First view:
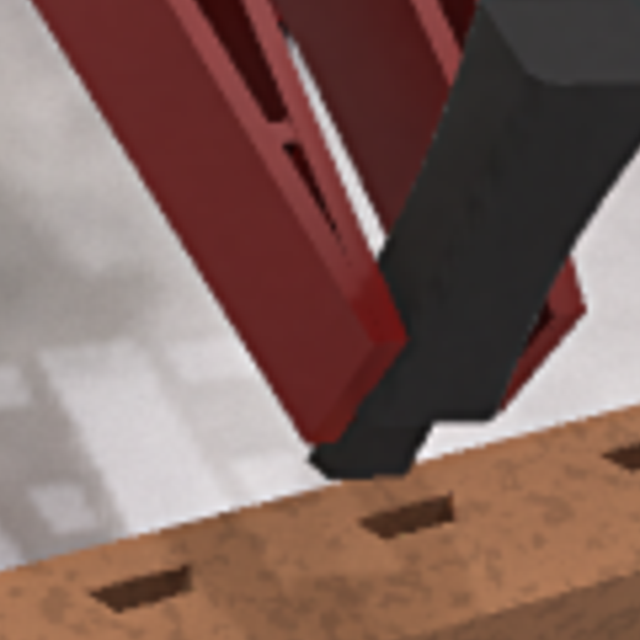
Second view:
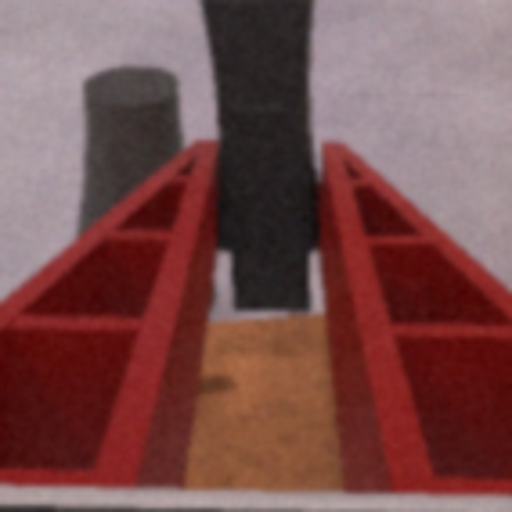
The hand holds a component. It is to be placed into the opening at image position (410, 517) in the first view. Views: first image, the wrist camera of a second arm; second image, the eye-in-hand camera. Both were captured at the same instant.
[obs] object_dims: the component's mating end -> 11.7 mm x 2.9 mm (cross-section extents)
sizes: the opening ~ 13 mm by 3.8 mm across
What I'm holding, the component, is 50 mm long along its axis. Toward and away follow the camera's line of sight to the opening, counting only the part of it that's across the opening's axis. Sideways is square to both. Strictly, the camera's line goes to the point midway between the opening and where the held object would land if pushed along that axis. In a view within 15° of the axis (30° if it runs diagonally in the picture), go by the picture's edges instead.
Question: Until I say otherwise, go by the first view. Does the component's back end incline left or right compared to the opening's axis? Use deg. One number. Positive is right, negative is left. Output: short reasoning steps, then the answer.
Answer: Tip at [361, 469]
50 mm back along its center line: [585, 37]
If it were straight, that would be at [556, 25]
The difference has a component of 31.5 px right
At about 12.69 px/mm, that's 31.5 / 12.69 = 2.5 mm
Its back end leans asin(2.5 / 50) = 3° that way, so its tip points left
Answer: 3
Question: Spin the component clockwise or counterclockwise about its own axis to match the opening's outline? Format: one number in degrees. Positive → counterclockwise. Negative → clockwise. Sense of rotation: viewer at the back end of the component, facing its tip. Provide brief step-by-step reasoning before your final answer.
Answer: Across its tip, its midline runs from [312, 471] to [409, 467]
Matched to the opening, that would run from [317, 480] to [403, 459]
So it's rolled about 13° clockwise
Answer: 13
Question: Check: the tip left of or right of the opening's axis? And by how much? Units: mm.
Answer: Left, 6.9 mm
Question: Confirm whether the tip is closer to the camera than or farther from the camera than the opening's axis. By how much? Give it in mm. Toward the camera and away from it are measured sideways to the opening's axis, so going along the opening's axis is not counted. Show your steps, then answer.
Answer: The first view: tip at [361, 469], opening at [410, 517]
The second view: tip at [273, 306], opening at [195, 385]
Let g be the gap along the axis, d the offset away from the first view's camera, and s the offset to the right in the first view
s ≈ -6.9 mm
In the first view it looks 2.8 mm out along the axis: 0.76 g + 0.65 d + 0.01 s = 2.8
In the second view it looks 10.5 mm out along the axis: 0.78 g - 0.42 d + 0.46 s = 10.5
Solving: g = 12.2 mm, d = -9.9 mm
Answer: Closer, 9.9 mm
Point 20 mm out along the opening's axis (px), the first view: [477, 380]
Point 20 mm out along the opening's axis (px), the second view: [191, 272]
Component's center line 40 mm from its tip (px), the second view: [262, 56]
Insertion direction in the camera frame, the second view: [0.01, 0.93, 0.37]
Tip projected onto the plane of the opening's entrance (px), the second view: [273, 373]
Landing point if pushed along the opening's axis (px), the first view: [326, 549]
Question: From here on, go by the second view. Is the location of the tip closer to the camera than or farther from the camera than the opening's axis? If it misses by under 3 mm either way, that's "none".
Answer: none
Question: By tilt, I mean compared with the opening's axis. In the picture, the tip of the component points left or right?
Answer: right
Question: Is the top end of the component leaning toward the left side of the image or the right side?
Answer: Left side
